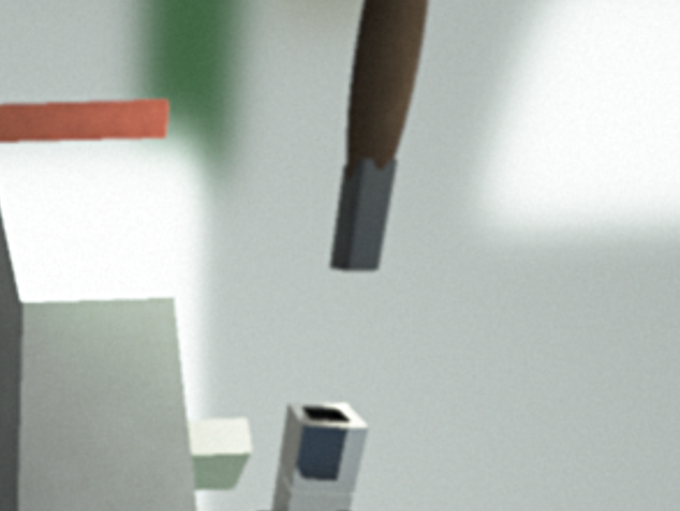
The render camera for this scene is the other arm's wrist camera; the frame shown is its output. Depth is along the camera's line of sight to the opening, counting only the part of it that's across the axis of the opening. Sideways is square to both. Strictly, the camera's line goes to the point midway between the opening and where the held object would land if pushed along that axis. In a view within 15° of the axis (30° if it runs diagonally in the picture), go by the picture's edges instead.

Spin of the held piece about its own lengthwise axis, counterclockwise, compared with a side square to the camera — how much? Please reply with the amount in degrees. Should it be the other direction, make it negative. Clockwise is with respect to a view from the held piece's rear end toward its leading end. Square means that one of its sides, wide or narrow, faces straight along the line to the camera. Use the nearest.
22
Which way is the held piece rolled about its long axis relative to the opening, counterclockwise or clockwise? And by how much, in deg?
counterclockwise, 6°
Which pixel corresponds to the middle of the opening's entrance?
(325, 414)
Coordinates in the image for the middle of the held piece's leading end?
(353, 269)
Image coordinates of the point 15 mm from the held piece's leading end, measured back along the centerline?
(373, 134)
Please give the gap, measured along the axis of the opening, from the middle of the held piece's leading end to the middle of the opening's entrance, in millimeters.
20 mm
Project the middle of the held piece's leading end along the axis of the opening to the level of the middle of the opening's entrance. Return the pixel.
(325, 414)
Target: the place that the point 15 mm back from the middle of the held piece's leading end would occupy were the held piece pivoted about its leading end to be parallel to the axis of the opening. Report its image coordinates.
(378, 134)
